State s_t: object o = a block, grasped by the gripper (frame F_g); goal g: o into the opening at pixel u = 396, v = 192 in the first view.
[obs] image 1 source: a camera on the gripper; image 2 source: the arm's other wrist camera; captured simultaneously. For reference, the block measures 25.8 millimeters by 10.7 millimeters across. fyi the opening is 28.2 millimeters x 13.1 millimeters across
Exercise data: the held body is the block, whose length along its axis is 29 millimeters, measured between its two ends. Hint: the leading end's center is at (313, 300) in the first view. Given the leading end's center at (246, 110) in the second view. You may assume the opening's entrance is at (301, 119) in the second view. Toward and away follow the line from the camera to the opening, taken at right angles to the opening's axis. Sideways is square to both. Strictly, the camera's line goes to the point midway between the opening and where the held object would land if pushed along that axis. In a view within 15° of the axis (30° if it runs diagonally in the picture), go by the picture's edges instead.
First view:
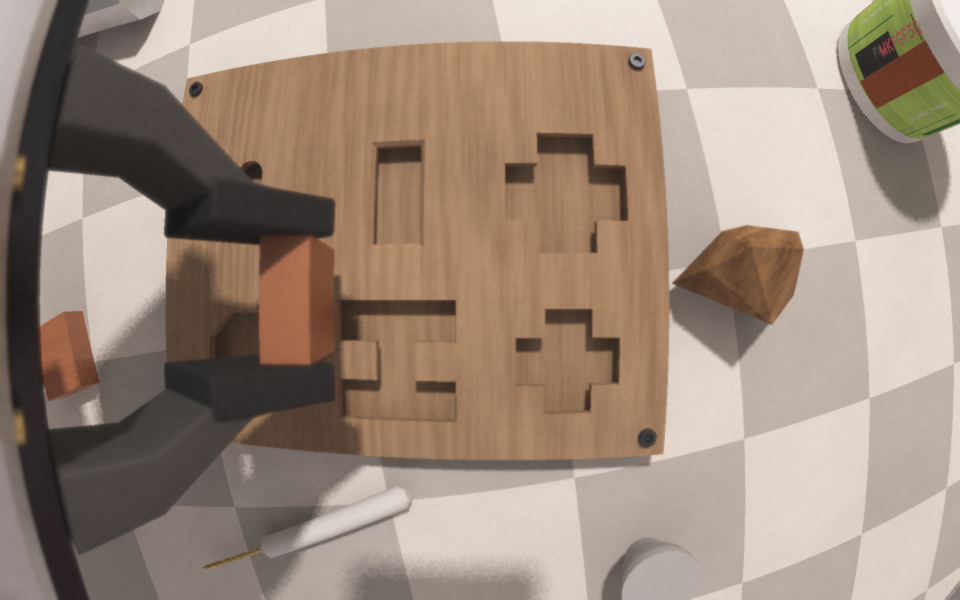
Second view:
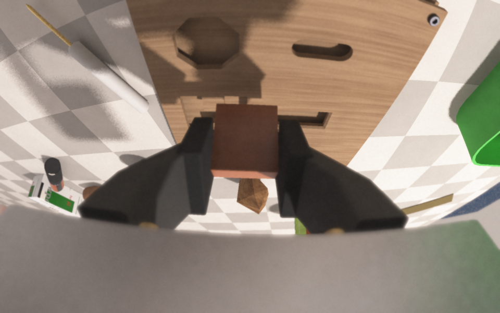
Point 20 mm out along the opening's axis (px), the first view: (378, 173)
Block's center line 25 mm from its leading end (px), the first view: (288, 300)
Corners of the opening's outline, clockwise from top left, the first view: (375, 145), (421, 143), (419, 242), (372, 243)
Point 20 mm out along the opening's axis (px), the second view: (305, 152)
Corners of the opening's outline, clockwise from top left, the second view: (277, 110), (329, 113), (323, 128), (274, 125)
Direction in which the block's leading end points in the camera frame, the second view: [0.03, -0.95, 0.32]
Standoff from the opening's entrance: 11 mm
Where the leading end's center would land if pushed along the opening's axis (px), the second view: (247, 92)
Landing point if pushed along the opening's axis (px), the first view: (327, 300)
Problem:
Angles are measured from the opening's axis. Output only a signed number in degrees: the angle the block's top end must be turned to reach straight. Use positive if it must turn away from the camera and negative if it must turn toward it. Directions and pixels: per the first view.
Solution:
9.2
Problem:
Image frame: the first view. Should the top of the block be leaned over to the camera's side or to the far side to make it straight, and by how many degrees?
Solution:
To the far side, 9.2 degrees.
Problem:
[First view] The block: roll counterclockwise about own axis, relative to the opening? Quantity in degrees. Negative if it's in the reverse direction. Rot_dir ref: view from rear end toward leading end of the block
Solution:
0.0
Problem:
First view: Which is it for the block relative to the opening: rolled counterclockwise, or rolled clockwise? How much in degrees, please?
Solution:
0.0 degrees
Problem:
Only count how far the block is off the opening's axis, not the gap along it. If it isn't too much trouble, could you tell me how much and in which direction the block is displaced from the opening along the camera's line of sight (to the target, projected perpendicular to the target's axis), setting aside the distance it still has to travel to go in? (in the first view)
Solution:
6 mm away from the camera
